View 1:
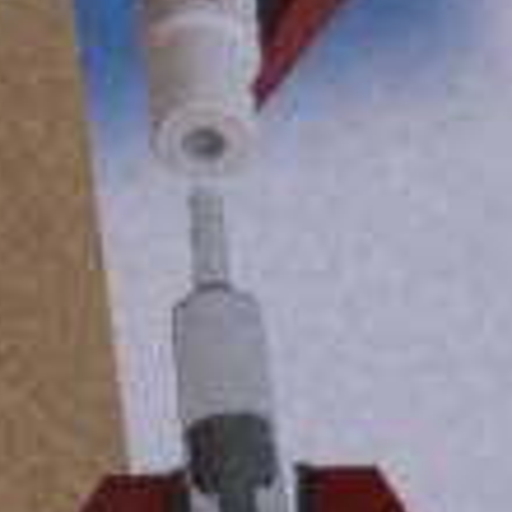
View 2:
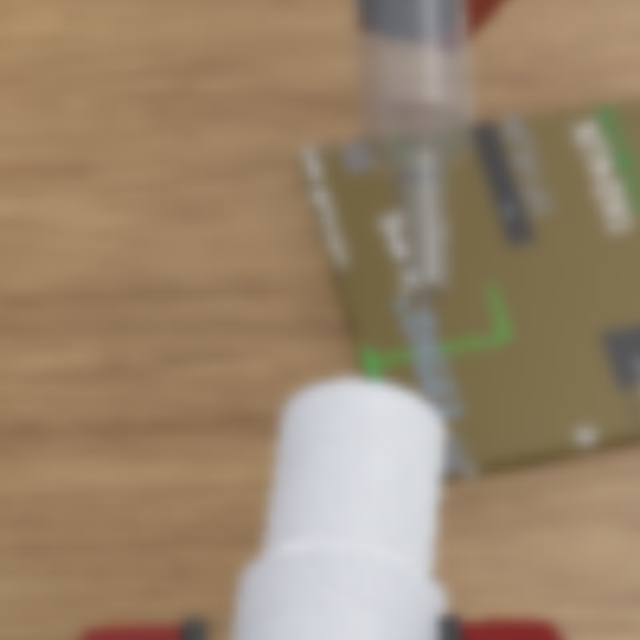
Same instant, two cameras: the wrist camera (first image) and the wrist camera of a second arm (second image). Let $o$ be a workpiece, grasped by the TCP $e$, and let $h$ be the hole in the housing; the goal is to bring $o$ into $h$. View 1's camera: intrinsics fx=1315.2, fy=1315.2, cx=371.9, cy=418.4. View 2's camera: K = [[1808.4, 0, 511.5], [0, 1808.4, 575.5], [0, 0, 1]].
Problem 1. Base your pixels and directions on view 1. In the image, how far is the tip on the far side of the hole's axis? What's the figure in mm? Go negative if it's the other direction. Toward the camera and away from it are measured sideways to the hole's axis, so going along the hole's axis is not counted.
-4.2
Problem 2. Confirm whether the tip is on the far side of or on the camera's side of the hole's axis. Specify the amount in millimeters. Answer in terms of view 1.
camera's side, 4.2 mm
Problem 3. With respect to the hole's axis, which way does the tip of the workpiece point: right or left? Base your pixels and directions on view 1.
left
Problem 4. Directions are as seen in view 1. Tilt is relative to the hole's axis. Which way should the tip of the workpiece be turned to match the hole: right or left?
Right
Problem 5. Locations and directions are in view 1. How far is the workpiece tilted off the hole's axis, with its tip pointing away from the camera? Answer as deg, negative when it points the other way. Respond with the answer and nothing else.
-8
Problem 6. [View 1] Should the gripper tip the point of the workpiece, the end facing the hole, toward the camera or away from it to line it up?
Away from it
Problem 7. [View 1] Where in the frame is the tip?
(204, 196)
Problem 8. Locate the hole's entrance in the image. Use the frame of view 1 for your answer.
(204, 144)
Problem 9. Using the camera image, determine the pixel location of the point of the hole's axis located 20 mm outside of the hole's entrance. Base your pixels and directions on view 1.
(210, 260)
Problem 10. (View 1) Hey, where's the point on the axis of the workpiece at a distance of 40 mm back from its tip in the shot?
(236, 495)
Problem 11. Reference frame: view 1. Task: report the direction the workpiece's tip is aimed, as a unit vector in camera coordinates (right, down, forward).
[-0.14, -0.89, 0.43]
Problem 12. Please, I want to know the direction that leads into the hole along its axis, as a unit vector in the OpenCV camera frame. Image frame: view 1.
[-0.11, -0.83, 0.55]
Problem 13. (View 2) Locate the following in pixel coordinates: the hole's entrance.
(364, 421)
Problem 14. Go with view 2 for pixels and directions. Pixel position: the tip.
(427, 294)
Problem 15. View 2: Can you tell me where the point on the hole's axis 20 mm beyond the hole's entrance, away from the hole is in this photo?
(387, 230)
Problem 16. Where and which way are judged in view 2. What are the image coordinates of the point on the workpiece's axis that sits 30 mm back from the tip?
(410, 26)
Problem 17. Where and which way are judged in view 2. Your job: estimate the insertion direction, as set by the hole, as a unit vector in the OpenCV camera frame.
[-0.07, 0.90, -0.43]
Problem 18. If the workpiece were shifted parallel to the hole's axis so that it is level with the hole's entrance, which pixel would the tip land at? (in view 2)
(413, 424)
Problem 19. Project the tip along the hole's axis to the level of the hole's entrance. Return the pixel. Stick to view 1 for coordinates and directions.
(200, 120)
